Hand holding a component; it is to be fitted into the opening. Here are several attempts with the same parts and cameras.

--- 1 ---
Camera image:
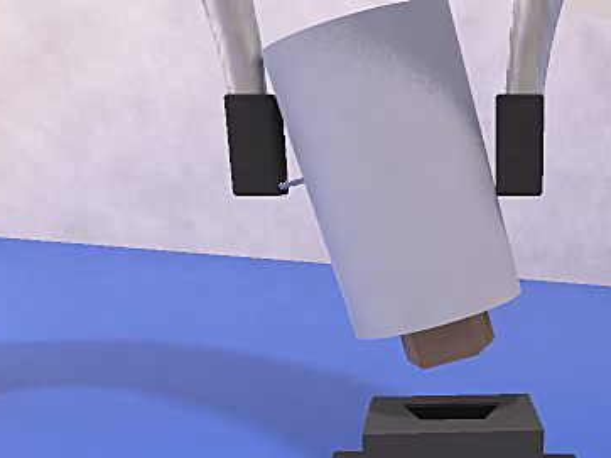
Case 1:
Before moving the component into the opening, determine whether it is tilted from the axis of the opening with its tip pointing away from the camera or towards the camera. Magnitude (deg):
1 degree away
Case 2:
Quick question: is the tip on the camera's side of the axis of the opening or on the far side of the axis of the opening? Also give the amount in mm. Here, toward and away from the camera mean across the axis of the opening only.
0 mm
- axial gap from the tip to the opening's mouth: 11 mm

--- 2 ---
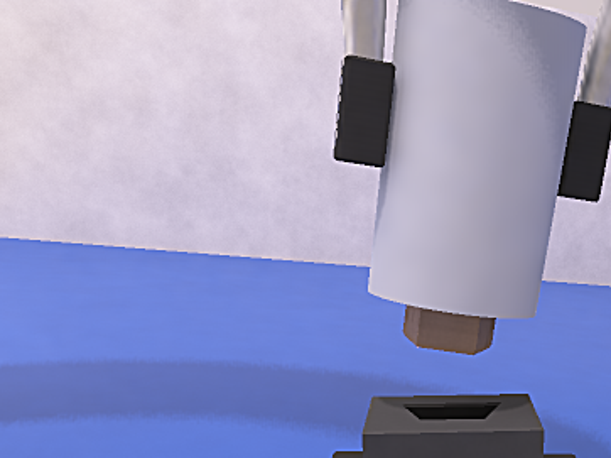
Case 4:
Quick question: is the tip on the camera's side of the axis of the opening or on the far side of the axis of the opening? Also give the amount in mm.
2 mm to the far side
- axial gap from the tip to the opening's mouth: 13 mm

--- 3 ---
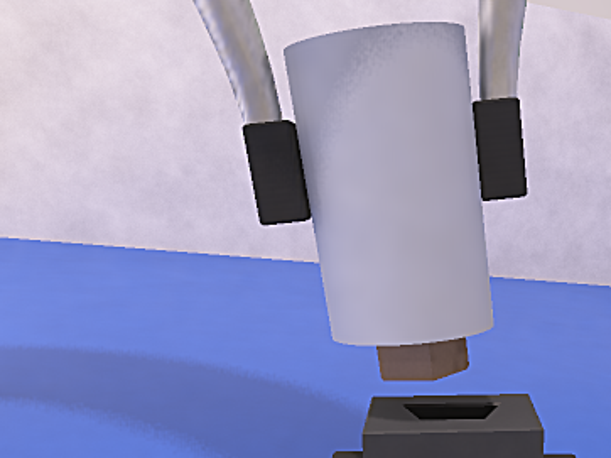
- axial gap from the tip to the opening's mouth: 8 mm

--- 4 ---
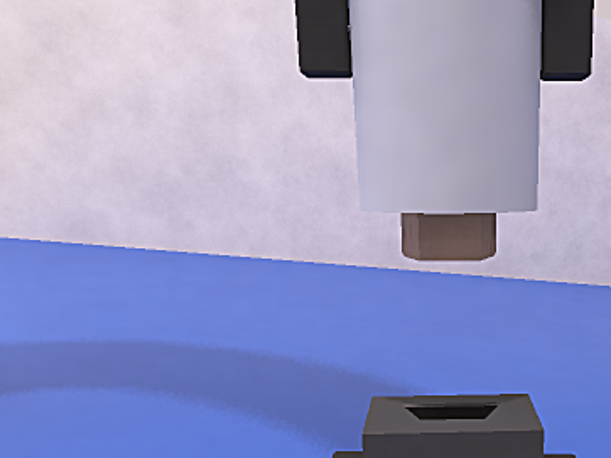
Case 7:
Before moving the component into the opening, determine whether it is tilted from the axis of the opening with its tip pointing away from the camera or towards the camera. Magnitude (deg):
0 degrees
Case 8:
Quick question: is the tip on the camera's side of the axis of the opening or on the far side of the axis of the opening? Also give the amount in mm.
0 mm
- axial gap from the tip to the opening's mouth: 30 mm

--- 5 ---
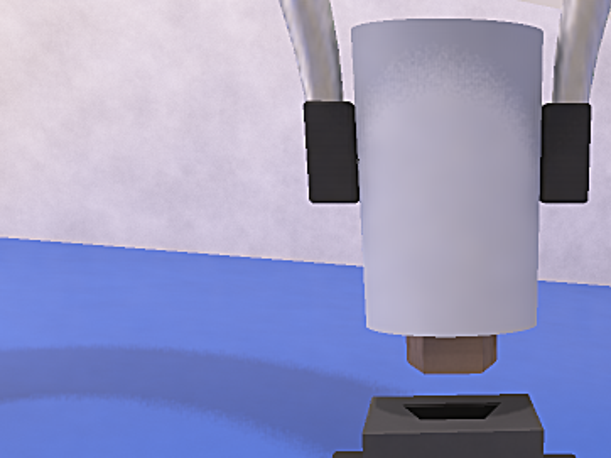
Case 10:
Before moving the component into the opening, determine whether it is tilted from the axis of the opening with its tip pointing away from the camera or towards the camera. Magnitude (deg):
0 degrees
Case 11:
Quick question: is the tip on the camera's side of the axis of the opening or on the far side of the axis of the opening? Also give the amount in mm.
0 mm
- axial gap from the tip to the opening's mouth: 9 mm

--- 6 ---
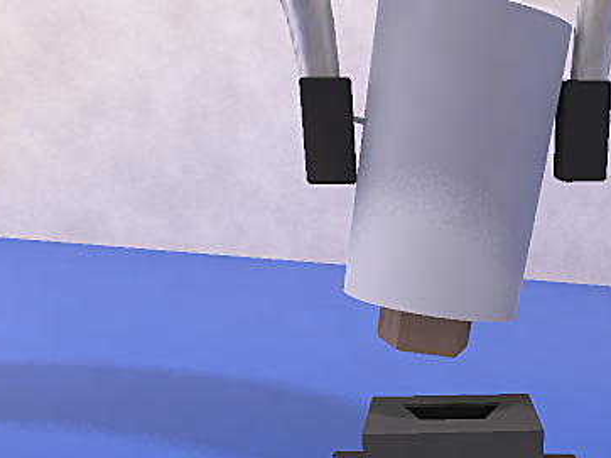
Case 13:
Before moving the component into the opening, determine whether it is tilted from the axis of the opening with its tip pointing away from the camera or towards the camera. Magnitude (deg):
1 degree away
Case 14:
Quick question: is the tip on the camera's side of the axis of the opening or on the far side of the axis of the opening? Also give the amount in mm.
1 mm to the camera's side
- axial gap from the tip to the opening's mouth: 13 mm

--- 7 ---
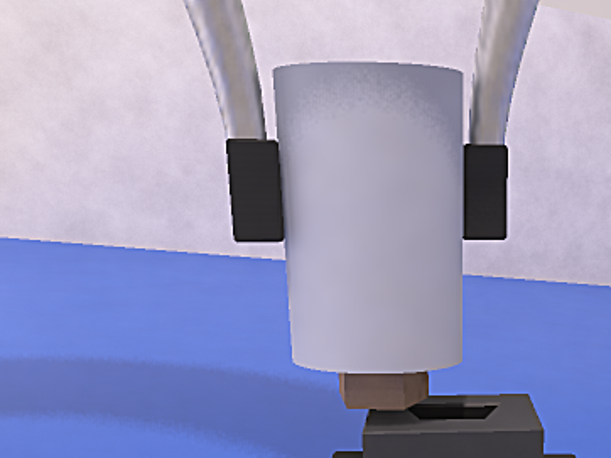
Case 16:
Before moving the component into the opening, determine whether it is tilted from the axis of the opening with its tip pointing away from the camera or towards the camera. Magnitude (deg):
1 degree towards
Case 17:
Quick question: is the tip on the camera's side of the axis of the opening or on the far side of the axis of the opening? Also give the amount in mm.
0 mm
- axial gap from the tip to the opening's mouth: 2 mm

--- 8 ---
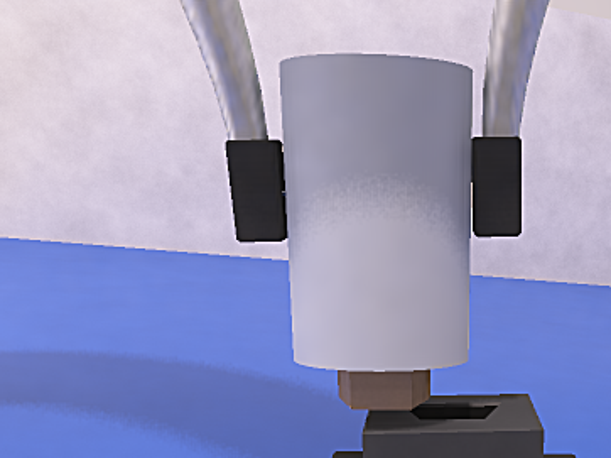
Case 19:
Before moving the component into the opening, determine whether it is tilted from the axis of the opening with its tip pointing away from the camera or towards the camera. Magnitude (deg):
3 degrees towards
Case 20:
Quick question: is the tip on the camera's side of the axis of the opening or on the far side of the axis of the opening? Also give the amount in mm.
3 mm to the camera's side
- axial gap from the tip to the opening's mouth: 3 mm
